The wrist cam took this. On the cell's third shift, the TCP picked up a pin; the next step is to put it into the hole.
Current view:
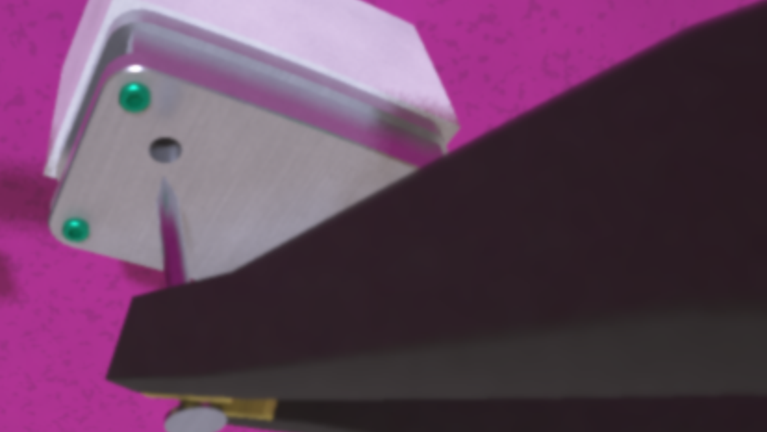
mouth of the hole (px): (165, 150)
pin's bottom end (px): (164, 177)
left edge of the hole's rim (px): (148, 150)
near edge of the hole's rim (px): (165, 137)
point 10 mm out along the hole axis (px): (165, 188)
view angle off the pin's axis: 44°
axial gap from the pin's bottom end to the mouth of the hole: 8 mm
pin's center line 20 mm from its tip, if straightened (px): (164, 266)
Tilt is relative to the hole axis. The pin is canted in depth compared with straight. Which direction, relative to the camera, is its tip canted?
Toward the camera
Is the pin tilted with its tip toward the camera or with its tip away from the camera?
It's tilted 4° with its tip toward the camera.
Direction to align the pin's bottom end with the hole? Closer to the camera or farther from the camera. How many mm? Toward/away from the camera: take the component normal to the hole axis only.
1 mm farther
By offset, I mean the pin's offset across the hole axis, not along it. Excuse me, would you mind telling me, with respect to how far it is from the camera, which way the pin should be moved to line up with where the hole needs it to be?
Farther from the camera
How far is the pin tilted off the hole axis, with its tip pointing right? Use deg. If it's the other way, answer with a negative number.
-5
